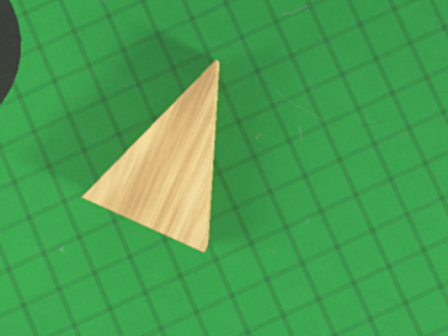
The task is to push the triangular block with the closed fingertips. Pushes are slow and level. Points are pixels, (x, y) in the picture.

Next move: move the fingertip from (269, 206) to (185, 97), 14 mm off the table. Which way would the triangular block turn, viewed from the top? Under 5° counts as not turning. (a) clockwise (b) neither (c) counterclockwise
c
